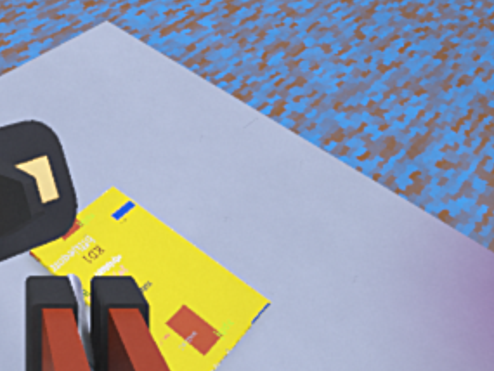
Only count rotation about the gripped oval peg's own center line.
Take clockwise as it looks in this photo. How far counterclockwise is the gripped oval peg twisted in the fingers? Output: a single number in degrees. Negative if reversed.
20

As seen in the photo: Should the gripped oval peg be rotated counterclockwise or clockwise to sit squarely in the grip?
clockwise

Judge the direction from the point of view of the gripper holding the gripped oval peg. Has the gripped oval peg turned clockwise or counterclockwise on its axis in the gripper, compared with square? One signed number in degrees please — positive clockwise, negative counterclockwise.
-20

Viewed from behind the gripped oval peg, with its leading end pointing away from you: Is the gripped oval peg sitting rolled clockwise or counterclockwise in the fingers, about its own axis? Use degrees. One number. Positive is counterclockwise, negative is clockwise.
20
